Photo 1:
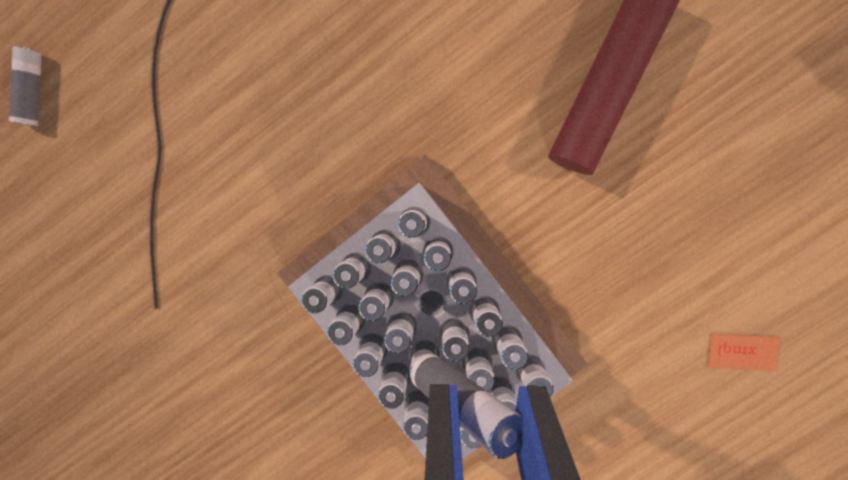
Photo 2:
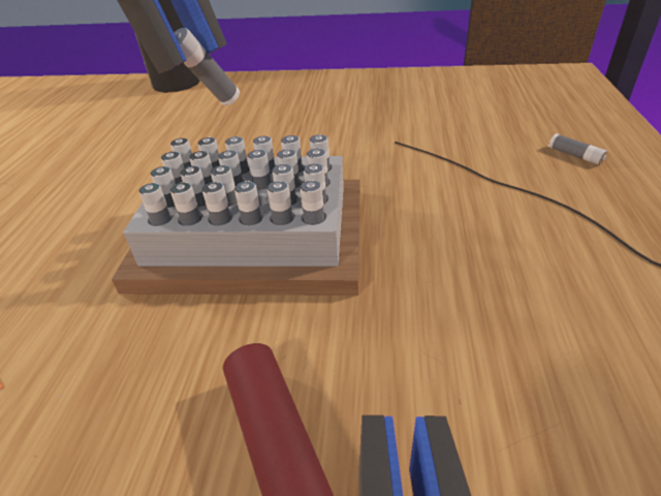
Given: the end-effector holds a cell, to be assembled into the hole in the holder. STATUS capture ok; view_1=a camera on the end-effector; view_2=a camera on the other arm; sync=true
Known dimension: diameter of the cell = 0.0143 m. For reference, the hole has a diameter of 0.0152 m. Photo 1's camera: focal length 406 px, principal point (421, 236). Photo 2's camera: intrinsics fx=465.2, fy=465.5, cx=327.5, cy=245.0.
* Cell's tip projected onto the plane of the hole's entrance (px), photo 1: (431, 317)
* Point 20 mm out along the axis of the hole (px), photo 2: (252, 176)
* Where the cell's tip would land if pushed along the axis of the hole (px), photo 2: (250, 195)
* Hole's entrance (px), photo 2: (257, 199)
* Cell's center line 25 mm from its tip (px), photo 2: (205, 69)
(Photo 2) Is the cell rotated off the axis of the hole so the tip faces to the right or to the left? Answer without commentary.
Right
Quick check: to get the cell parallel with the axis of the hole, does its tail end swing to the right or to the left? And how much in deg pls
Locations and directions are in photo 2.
26 degrees right
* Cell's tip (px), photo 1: (426, 370)
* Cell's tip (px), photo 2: (230, 96)
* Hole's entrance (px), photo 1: (431, 303)
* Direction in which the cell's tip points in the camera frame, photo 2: [0.41, 0.39, 0.82]
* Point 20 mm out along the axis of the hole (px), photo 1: (430, 313)
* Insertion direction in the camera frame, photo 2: [0.06, 0.76, 0.64]
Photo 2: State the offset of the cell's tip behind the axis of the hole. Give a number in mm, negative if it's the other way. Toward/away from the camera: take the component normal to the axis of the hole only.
6.6
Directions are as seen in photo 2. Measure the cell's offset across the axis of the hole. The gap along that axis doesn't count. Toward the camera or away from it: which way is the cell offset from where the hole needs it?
Away
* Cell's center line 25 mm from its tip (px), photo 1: (461, 398)
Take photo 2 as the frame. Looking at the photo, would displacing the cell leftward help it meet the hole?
No
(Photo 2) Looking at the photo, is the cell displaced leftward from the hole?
Yes
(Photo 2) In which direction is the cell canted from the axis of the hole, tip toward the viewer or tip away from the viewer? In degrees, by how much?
18 degrees away
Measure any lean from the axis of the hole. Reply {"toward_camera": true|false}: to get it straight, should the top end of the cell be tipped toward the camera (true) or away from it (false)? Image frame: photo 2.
{"toward_camera": false}
